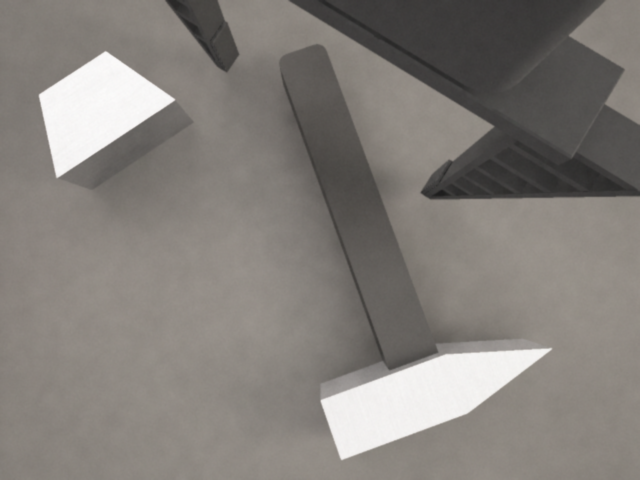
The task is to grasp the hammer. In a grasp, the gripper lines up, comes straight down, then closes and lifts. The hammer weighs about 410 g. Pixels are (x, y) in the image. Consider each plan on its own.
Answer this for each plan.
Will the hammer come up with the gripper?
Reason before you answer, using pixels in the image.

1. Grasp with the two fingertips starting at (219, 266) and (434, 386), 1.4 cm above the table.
Way in: a finger hits the hammer at (447, 383).
Answer: No

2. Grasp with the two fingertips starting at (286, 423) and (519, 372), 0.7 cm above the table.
Way in: clear.
The fingers overlap it by 1.8 cm from their tips.
They meet a corner or a slope.
That's too steep for friction to hold.
Answer: No
